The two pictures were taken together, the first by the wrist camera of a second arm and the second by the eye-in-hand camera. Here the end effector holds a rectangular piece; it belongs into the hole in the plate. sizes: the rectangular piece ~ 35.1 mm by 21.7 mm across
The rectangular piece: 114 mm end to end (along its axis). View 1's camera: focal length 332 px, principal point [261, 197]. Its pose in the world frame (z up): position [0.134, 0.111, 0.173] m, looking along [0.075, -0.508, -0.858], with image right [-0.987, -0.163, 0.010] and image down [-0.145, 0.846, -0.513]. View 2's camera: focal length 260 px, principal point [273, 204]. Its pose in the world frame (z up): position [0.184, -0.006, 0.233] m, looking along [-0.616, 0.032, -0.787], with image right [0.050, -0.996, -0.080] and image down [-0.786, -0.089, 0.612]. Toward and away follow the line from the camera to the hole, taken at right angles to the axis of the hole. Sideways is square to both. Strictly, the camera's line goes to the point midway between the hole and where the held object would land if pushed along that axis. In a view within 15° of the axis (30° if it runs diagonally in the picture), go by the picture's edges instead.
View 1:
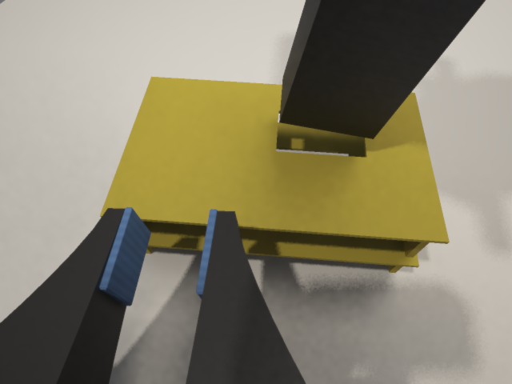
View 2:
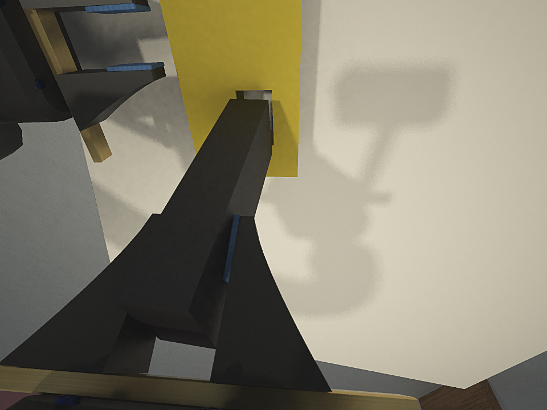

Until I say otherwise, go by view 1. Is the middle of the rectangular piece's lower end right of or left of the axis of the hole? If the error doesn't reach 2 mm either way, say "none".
none
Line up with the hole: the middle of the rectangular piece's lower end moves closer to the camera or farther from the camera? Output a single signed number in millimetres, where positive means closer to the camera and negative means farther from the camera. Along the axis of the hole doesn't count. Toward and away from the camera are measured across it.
0.0
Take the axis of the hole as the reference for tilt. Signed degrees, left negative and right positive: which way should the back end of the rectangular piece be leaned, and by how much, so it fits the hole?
-10°
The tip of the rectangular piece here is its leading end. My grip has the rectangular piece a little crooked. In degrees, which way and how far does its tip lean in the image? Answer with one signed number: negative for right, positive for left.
10°
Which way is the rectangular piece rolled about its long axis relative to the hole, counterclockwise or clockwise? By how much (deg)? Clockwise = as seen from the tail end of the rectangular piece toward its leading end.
0 degrees
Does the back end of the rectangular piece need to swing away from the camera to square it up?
Yes
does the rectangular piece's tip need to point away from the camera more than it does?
no
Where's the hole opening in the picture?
[320, 133]
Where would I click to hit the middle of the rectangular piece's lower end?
[327, 107]
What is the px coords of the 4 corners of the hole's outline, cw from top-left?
[278, 110], [362, 116], [366, 157], [276, 151]
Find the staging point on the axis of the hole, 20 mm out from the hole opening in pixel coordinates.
[330, 94]
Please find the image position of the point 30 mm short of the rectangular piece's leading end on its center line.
[362, 39]
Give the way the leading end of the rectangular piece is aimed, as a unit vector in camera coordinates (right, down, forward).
[-0.16, 0.42, 0.89]
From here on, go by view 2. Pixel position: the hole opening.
[255, 119]
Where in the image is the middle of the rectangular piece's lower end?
[252, 128]
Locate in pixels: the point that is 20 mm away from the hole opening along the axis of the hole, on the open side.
[251, 131]
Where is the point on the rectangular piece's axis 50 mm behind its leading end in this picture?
[229, 184]
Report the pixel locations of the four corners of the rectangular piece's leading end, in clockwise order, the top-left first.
[229, 98], [268, 99], [272, 153], [239, 151]
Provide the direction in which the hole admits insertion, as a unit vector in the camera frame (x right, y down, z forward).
[0.08, -0.61, 0.79]
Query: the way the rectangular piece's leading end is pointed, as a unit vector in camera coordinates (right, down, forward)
[0.16, -0.73, 0.67]
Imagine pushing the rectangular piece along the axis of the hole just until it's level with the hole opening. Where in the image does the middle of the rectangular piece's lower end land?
[255, 119]
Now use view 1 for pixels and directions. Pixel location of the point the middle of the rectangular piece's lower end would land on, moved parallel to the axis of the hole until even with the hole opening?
[320, 133]
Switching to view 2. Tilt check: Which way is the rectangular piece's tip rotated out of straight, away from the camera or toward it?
The tip is rotated 11° toward the camera.
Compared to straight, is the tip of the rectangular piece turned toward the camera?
Yes
